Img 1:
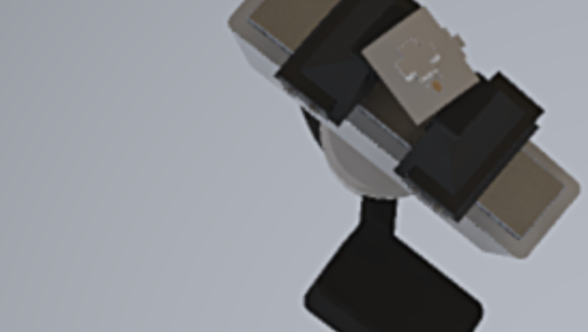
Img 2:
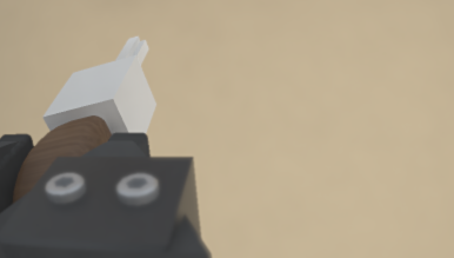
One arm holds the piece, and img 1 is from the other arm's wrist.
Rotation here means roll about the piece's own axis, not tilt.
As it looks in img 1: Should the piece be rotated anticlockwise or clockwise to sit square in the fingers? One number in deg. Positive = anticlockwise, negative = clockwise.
13.0
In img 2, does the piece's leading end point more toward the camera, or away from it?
Away
